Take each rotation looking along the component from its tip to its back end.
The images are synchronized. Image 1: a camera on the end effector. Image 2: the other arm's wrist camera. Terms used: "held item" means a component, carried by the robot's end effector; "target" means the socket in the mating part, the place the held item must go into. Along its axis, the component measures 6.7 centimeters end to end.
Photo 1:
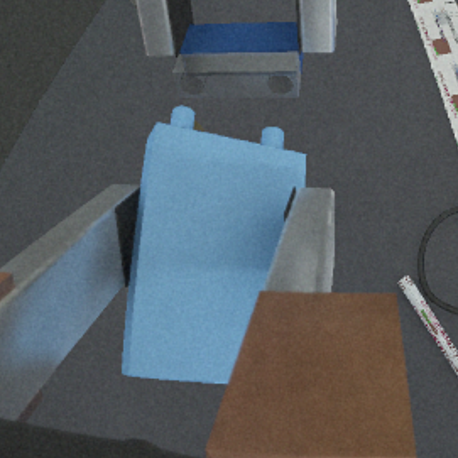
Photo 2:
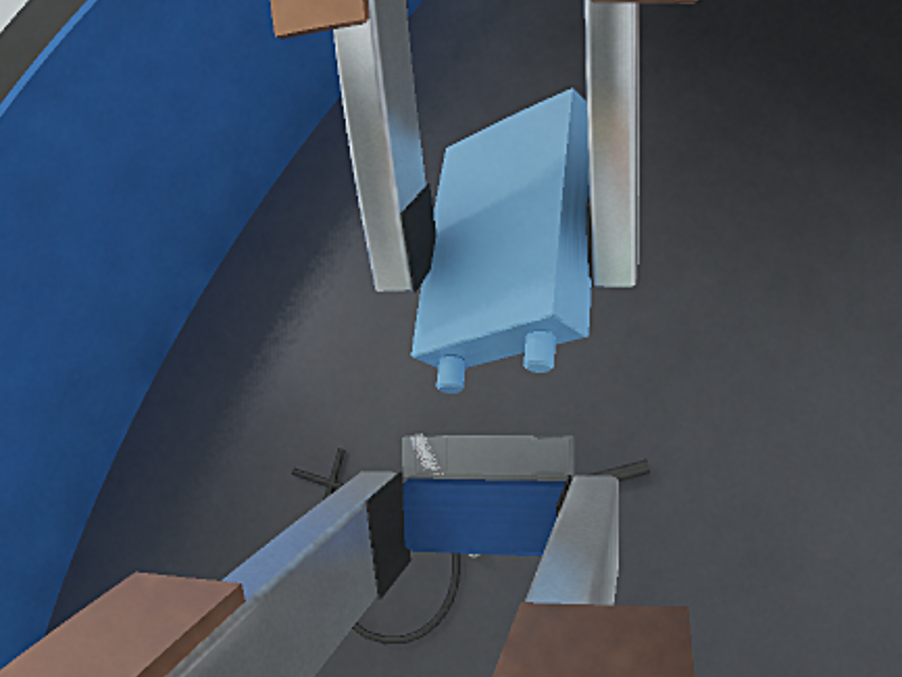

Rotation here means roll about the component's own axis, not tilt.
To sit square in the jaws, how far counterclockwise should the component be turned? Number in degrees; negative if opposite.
-30
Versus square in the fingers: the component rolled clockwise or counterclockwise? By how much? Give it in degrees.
30 degrees counterclockwise
